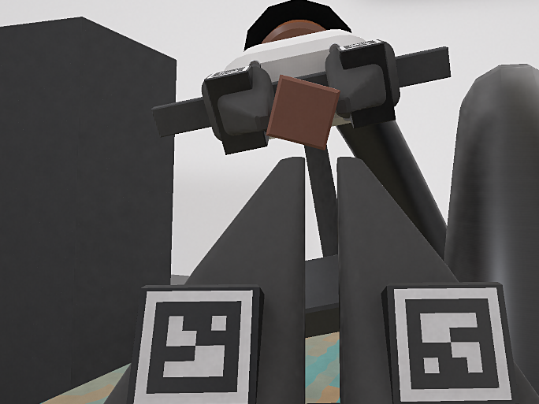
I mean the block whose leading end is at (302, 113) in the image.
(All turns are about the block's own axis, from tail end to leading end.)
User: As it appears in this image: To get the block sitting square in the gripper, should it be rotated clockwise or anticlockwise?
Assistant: Anticlockwise
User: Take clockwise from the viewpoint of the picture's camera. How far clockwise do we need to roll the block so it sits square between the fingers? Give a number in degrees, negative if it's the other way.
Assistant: -26
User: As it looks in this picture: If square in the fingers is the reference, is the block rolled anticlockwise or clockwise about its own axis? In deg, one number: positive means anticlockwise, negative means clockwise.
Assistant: -26
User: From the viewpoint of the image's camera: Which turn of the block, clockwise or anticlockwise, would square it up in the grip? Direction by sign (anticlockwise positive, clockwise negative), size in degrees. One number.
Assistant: 26
